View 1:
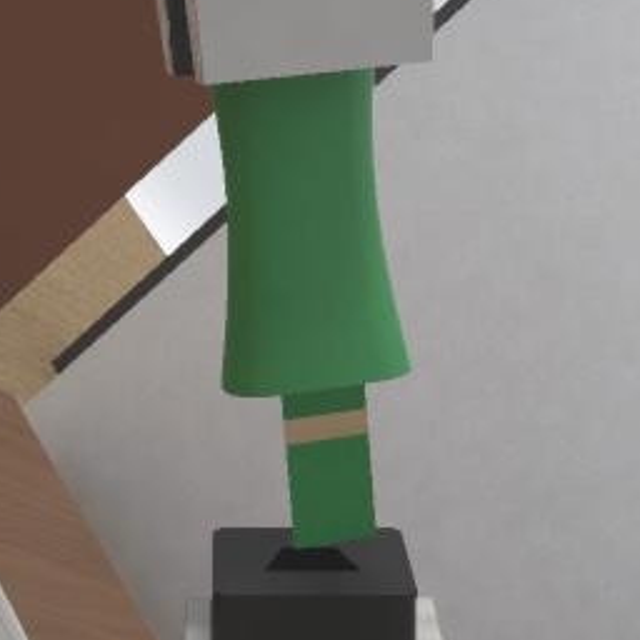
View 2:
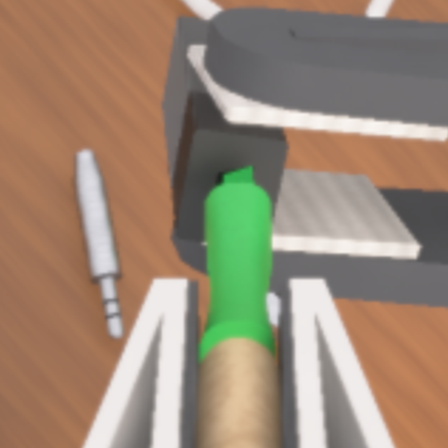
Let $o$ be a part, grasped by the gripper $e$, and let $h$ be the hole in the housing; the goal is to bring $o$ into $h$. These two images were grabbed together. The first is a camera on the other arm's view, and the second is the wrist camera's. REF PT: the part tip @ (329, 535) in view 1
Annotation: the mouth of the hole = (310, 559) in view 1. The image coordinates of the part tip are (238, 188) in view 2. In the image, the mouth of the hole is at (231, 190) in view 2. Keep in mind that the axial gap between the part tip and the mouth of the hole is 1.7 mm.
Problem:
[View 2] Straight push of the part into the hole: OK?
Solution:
No. Tilt the part's back end 5 deg right and 4 deg towards the camera, pivoting on its tip. Roll it 12 deg clockwise, as seen from its back end. Shift the part 0.7 mm left and 0.9 mm away from the camera. Then push it straight in.
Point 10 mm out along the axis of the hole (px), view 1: (312, 400)
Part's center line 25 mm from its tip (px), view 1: (294, 117)
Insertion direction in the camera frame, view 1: [0.00, 0.98, 0.21]
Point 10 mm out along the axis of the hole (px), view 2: (239, 233)
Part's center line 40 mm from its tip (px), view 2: (238, 432)
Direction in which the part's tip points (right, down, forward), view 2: [0.00, -0.50, 0.87]
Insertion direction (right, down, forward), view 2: [-0.08, -0.43, 0.90]
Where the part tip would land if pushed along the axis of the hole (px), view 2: (237, 181)
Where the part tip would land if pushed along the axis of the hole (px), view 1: (329, 562)
